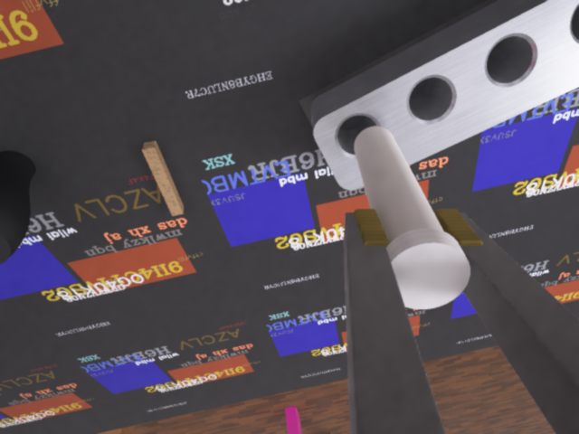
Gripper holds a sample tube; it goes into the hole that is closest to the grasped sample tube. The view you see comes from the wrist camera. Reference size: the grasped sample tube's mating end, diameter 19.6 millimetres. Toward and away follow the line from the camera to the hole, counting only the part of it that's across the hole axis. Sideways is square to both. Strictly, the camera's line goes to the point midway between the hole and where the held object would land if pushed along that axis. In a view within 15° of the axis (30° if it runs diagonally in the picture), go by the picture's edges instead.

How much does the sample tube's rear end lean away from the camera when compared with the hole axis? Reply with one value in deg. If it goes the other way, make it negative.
1
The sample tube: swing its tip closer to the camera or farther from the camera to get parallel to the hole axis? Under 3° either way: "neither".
neither
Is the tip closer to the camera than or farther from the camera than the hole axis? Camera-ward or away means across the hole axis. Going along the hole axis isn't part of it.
farther
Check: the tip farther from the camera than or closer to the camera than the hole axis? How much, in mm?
3.5 mm farther
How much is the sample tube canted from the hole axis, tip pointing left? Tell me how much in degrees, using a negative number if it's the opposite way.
-2
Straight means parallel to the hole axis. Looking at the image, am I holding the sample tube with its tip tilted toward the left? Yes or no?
No
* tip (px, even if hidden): (373, 144)
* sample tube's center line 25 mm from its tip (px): (382, 165)
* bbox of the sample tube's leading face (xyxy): [355, 127, 392, 161]
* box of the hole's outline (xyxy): [337, 116, 379, 155]
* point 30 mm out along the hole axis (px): (367, 157)
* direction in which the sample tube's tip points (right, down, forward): [0.02, -0.50, 0.86]
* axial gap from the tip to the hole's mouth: 10.9 mm
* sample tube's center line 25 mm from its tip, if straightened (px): (383, 163)
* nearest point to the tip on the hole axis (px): (361, 143)
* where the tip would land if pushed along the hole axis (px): (370, 137)
